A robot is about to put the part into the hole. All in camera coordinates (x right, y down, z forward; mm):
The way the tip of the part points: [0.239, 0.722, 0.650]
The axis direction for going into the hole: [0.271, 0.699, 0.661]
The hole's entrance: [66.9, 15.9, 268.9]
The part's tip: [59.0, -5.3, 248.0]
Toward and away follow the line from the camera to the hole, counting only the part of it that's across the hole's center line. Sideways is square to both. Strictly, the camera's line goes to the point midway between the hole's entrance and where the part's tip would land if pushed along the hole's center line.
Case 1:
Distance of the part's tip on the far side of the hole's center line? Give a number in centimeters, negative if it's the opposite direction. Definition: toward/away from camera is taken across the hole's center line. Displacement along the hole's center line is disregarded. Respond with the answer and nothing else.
-0.1
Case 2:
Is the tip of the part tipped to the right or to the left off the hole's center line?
Left
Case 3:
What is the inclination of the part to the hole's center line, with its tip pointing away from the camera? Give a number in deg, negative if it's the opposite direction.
-1
